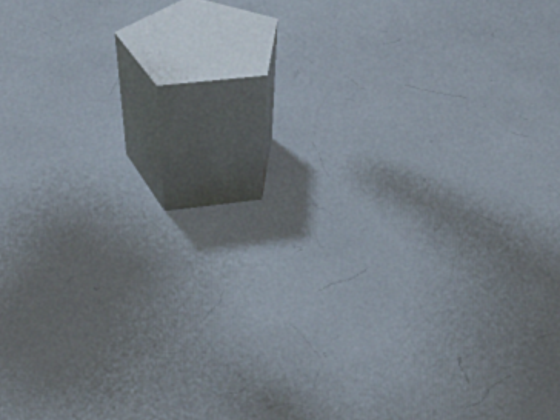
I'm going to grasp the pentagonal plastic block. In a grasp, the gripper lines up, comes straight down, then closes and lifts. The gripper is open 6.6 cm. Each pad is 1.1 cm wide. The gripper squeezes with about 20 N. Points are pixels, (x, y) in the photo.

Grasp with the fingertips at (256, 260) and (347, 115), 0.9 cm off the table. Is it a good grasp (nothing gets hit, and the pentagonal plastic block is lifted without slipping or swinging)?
No
